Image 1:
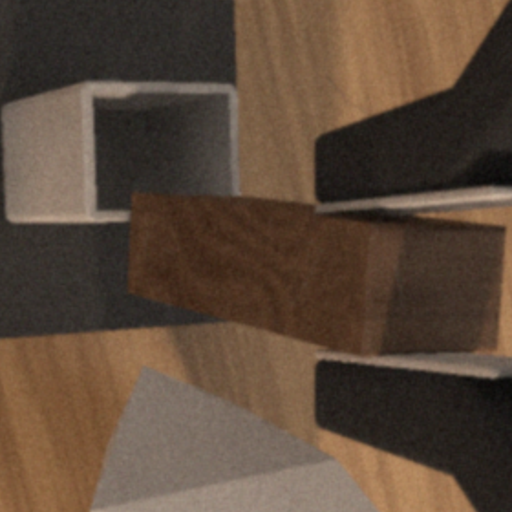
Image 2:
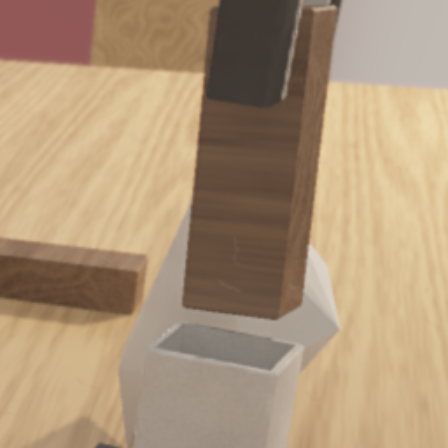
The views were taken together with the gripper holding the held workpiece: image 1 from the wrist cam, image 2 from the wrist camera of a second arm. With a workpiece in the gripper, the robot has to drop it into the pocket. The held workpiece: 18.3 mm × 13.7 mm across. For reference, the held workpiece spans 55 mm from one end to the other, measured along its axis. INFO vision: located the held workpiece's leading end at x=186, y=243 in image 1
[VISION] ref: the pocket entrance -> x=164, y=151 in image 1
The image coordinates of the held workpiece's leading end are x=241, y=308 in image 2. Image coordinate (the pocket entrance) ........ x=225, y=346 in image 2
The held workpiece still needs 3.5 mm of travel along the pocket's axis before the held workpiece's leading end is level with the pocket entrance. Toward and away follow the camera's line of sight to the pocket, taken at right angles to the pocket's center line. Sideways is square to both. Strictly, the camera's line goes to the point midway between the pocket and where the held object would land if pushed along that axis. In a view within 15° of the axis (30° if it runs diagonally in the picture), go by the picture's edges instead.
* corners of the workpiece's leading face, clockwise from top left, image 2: x=185, y=308, x=208, y=296, x=297, y=308, x=276, y=320
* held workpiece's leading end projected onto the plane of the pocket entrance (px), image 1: x=176, y=242
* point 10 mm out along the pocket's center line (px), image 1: x=194, y=147

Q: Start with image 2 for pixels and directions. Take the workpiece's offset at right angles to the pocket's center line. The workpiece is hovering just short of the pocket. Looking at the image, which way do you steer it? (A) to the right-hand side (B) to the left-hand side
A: B

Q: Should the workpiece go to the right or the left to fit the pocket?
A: It should go to the left.
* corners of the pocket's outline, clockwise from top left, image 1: x=92, y=91, x=229, y=93, x=232, y=207, x=96, y=211
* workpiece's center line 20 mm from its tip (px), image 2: x=252, y=203

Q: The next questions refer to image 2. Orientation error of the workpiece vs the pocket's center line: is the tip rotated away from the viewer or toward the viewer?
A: toward

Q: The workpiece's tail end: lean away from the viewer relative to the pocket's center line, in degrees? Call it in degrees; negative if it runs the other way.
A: 5

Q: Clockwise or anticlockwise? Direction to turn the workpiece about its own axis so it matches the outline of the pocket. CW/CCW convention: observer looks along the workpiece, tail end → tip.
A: anticlockwise
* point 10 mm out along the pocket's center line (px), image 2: x=233, y=294

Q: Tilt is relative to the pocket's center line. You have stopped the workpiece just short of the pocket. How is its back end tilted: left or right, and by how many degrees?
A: Left, 2°

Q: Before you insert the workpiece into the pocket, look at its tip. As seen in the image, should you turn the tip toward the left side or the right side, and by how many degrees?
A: The left side, 2 degrees
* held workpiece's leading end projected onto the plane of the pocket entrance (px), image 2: x=238, y=325

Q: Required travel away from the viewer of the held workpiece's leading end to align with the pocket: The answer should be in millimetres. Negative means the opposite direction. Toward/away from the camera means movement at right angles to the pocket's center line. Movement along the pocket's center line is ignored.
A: -13
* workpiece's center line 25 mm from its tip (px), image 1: x=282, y=261
